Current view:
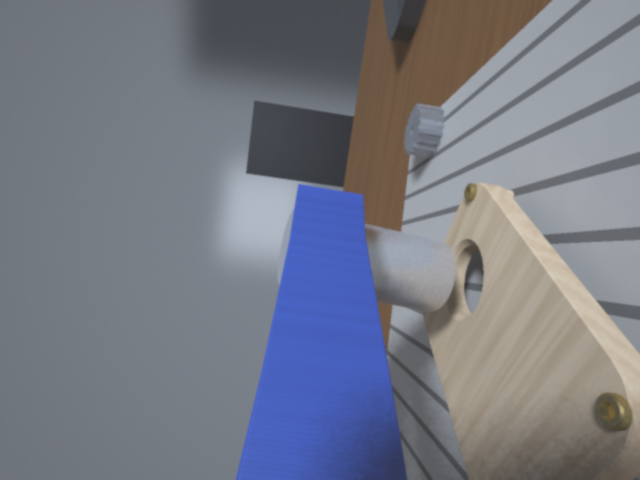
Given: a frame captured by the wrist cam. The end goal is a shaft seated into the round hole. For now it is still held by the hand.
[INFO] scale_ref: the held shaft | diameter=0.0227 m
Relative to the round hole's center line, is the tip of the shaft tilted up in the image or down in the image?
down
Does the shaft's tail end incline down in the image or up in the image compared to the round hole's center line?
up
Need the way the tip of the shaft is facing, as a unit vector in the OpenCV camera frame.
[0.95, 0.20, 0.24]
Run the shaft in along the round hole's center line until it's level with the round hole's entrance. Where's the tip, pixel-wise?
[462, 279]
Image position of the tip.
[434, 276]
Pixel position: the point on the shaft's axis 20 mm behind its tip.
[376, 264]
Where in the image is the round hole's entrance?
[462, 279]
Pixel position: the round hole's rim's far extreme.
[447, 277]
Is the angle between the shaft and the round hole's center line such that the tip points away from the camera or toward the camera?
away
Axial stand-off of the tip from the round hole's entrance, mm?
9.5 mm
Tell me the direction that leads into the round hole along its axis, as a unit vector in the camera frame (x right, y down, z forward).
[0.99, 0.13, 0.09]
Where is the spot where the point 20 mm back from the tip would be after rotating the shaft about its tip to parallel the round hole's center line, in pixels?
[373, 268]
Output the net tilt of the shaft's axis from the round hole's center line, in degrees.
9.9
